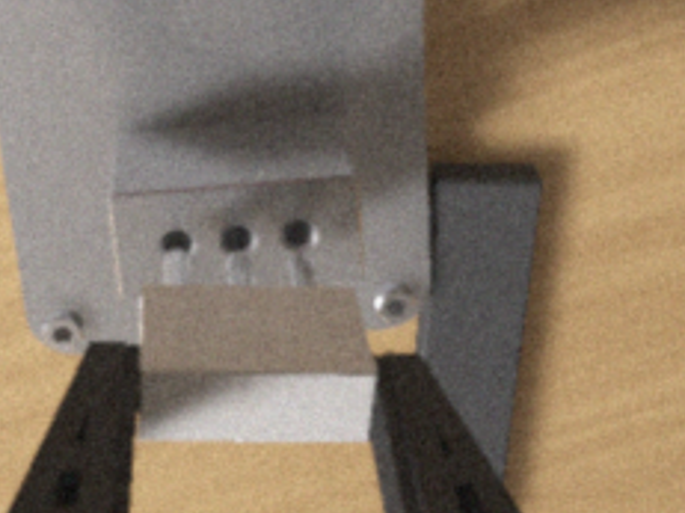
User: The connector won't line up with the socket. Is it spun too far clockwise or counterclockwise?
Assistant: It's spun 8° too far clockwise.
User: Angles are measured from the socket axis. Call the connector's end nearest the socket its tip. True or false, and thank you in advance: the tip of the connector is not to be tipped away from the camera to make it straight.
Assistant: True
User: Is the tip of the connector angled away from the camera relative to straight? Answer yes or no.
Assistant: yes
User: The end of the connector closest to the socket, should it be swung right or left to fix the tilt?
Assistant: It should be swung right.
